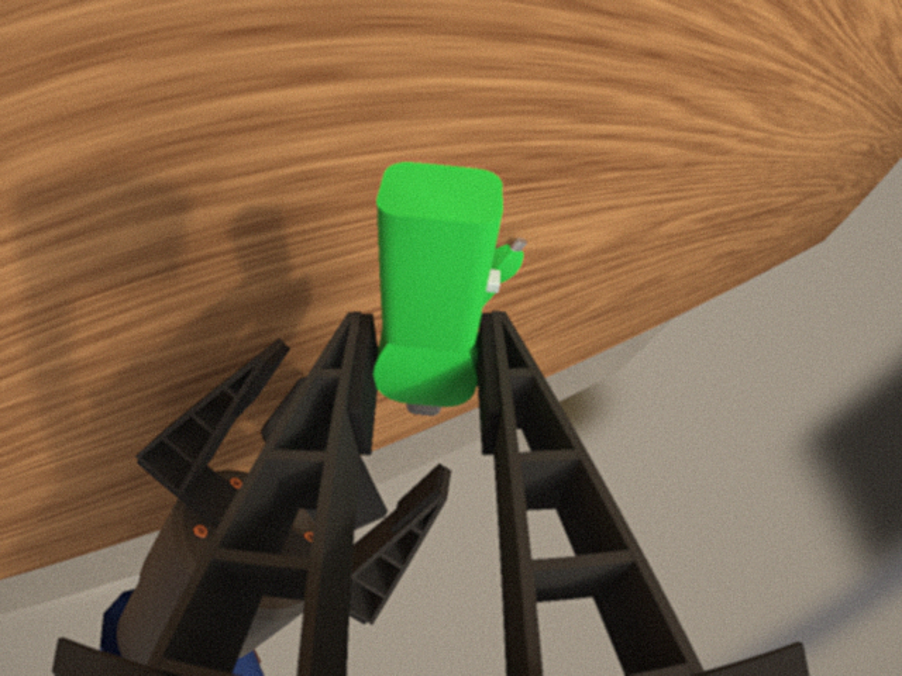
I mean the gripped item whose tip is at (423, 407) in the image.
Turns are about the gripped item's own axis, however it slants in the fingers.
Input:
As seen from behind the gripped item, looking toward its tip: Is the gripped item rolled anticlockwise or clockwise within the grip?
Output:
clockwise
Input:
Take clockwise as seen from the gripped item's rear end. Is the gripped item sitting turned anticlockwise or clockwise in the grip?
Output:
clockwise
